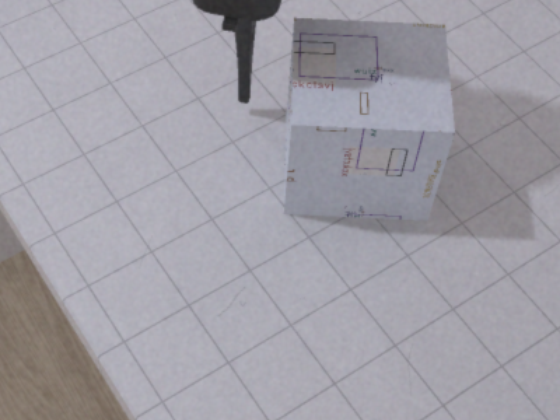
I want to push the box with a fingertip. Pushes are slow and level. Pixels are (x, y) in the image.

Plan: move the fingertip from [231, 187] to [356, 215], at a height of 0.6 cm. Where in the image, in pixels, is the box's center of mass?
[362, 121]

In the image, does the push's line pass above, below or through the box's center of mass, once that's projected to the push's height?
Below it

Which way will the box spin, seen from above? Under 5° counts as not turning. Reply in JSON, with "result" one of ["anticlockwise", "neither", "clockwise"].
{"result": "anticlockwise"}
